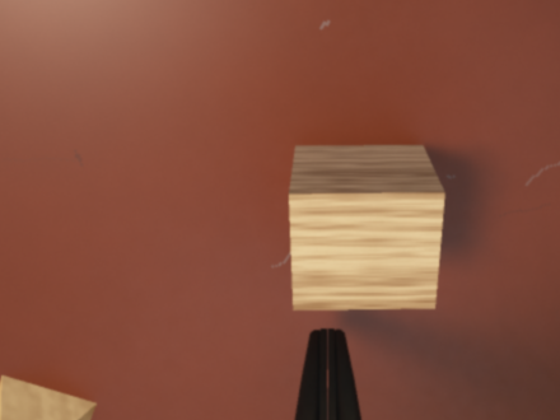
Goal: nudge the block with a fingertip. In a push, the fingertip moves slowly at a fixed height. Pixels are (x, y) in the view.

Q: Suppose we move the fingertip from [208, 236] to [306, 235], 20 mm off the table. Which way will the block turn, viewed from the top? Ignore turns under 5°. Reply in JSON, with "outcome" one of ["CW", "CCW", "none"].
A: {"outcome": "none"}
